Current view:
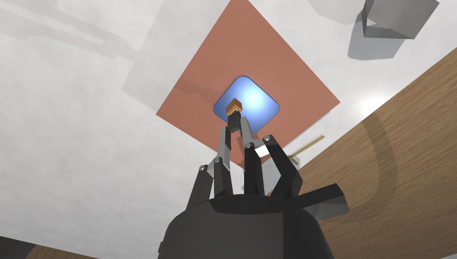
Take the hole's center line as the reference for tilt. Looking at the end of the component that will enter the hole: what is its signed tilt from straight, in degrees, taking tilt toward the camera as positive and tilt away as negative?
-3.6°
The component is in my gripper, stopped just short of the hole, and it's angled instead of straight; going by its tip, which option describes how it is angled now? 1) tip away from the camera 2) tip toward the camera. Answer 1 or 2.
1
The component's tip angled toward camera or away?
away
